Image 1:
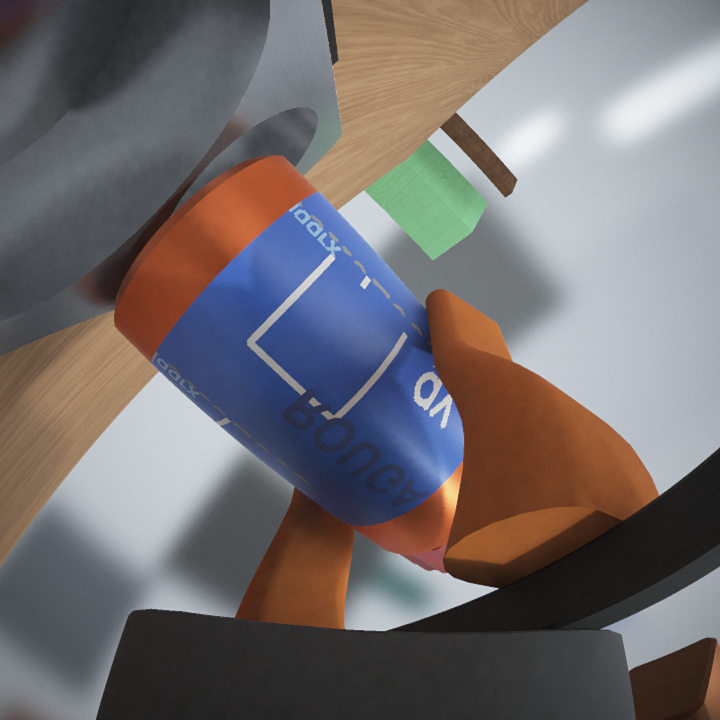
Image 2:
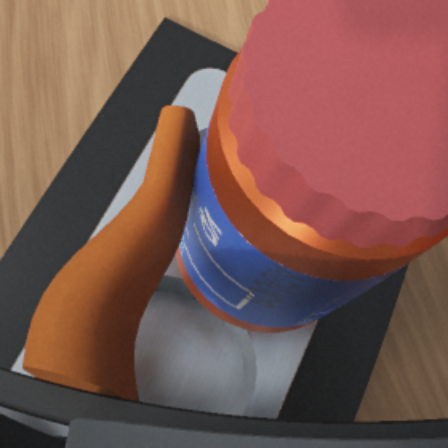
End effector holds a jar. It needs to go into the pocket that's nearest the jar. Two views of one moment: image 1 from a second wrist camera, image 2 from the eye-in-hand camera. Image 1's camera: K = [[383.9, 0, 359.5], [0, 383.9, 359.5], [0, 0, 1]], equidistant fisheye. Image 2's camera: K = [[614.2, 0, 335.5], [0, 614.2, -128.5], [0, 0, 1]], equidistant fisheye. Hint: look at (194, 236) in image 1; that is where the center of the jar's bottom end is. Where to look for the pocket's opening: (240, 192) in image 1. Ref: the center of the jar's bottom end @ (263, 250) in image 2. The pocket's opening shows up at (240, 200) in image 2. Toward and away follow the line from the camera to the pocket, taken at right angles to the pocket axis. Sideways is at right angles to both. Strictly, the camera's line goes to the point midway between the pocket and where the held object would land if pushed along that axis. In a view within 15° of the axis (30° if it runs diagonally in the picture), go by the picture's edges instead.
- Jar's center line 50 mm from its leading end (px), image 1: (365, 404)
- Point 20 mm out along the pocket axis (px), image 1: (304, 253)
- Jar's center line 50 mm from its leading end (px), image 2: (317, 182)
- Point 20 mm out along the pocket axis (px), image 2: (249, 177)
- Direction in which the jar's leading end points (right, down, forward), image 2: [-0.30, 0.76, 0.58]
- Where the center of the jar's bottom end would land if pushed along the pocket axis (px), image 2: (262, 251)
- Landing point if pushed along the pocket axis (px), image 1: (187, 230)
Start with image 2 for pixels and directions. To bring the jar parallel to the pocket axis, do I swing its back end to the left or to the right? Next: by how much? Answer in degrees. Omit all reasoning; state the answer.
Left, 2°
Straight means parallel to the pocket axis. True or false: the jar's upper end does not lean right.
false
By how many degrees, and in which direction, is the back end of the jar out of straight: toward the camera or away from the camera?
5°, away from the camera
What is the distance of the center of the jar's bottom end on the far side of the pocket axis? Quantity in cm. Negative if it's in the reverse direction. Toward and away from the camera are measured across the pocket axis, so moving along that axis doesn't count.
-1.08
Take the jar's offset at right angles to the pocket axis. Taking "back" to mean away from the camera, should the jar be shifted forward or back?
back
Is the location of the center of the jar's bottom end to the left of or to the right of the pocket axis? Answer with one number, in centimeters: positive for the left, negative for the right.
-1.13
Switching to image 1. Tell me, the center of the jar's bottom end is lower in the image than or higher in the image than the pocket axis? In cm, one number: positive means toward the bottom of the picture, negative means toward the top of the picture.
1.31
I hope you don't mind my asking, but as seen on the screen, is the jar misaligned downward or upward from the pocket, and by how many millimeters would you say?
Downward, 13.1 mm
